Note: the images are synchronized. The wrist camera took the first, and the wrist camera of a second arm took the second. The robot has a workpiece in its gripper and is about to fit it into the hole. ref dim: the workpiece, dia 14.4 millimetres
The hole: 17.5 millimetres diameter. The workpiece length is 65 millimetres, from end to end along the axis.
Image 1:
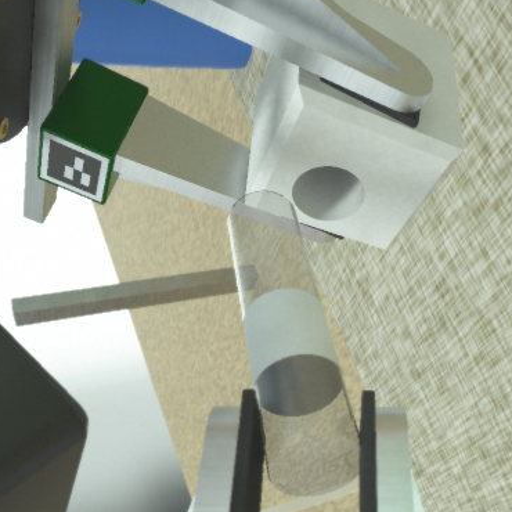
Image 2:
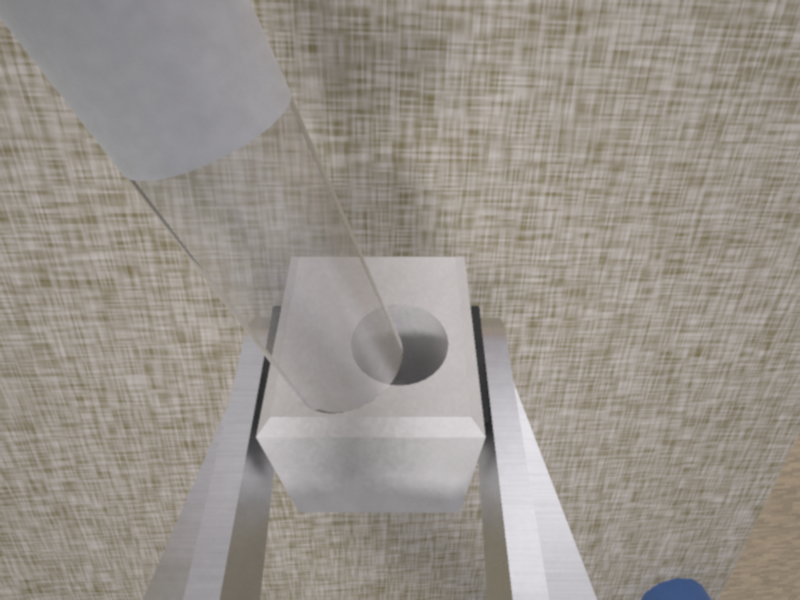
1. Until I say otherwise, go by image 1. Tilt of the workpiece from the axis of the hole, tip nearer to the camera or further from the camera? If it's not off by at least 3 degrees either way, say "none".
further
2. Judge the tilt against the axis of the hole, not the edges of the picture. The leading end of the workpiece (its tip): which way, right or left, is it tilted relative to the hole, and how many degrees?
Left, 10.8°
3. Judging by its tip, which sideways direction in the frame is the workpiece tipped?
Left
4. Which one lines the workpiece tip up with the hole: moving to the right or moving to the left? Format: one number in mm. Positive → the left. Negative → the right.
-14.4
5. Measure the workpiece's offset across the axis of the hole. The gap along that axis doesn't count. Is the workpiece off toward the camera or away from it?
toward
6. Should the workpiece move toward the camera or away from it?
away
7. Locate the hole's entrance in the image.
(328, 194)
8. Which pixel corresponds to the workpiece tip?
(262, 218)
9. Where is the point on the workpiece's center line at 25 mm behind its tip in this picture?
(278, 294)
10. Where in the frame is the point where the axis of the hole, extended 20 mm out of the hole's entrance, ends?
(326, 259)
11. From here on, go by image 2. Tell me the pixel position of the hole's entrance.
(399, 342)
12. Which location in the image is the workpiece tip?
(349, 366)
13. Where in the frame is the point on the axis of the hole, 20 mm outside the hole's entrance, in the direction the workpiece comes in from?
(399, 266)
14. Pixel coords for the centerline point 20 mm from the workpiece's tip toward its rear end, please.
(277, 245)
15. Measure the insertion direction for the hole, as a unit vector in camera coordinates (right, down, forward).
[0.00, 0.63, 0.78]
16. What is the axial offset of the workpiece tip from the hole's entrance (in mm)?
20.3
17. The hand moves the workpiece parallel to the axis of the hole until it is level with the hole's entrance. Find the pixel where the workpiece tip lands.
(360, 433)
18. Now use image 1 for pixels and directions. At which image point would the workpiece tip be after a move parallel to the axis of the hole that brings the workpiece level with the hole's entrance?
(268, 151)
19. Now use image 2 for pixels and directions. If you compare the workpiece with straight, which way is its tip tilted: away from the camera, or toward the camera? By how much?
Toward the camera, 7.5 degrees
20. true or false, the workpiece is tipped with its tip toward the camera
true
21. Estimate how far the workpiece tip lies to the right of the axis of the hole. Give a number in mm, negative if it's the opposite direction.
-7.5
